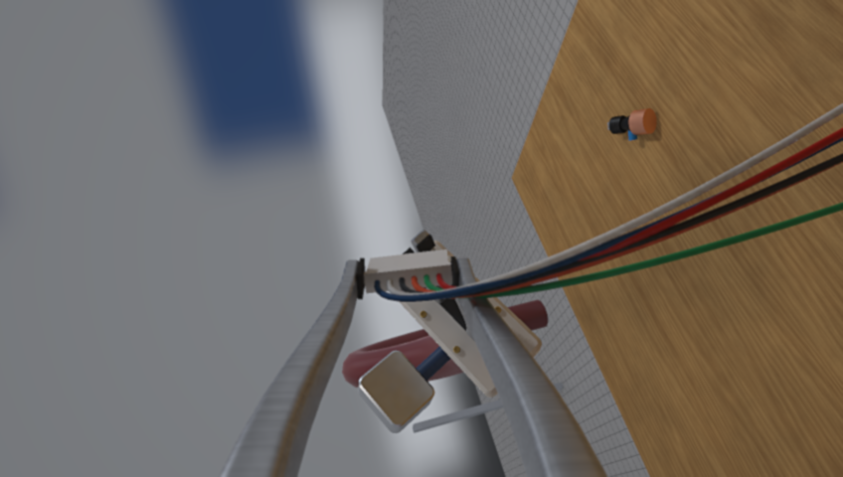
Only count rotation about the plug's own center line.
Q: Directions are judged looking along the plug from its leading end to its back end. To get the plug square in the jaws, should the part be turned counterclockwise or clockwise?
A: Counterclockwise
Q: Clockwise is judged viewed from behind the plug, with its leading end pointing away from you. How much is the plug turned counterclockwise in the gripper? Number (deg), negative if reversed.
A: 7
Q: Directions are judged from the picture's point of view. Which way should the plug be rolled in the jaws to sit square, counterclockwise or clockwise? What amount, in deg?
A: 7° clockwise
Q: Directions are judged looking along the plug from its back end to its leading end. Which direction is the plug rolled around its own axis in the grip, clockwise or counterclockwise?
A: Counterclockwise
